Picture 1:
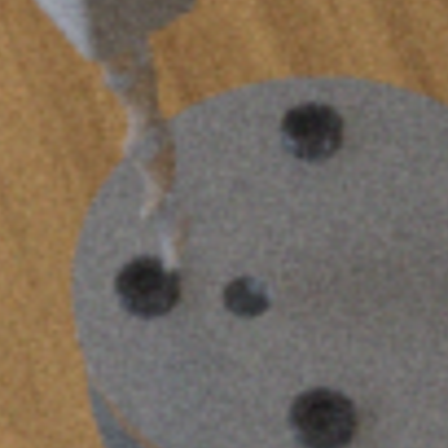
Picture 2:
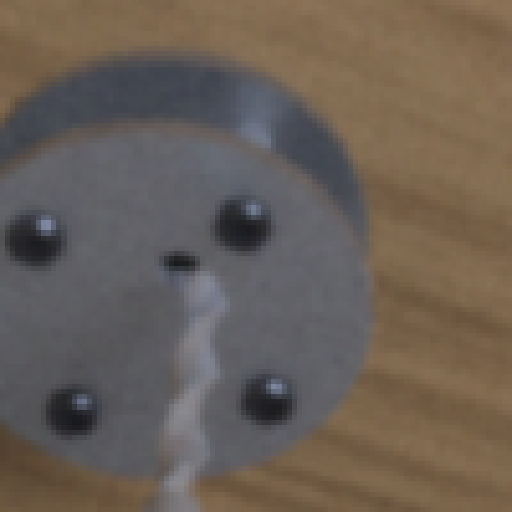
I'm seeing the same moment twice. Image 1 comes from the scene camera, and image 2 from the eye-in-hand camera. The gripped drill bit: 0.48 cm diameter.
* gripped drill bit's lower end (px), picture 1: (176, 250)
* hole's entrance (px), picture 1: (247, 296)
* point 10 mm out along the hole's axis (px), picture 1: (243, 242)
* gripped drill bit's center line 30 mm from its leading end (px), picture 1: (132, 87)
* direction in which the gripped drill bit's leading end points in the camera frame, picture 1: [0.15, 0.50, 0.85]
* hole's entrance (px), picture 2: (178, 270)
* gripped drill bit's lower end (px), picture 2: (208, 286)
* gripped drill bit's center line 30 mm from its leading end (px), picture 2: (180, 467)
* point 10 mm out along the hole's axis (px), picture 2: (171, 326)
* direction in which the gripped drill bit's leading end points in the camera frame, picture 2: [0.02, -0.39, 0.92]
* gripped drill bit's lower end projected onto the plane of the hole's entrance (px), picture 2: (214, 233)
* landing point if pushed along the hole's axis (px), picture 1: (182, 301)
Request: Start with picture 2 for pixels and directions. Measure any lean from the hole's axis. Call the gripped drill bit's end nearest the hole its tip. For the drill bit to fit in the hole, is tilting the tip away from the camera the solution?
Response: No
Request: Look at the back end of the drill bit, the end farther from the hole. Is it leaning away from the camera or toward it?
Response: Toward it
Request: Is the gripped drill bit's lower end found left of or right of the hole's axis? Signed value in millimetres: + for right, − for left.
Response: 3.4
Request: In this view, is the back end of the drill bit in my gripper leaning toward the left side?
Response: Yes
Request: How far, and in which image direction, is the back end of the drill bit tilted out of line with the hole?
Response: 2° to the left
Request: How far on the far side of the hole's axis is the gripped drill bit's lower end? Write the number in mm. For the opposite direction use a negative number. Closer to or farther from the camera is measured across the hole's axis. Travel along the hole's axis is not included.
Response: -5.6
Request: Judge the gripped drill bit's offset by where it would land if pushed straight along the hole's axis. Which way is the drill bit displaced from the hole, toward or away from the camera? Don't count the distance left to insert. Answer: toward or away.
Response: toward
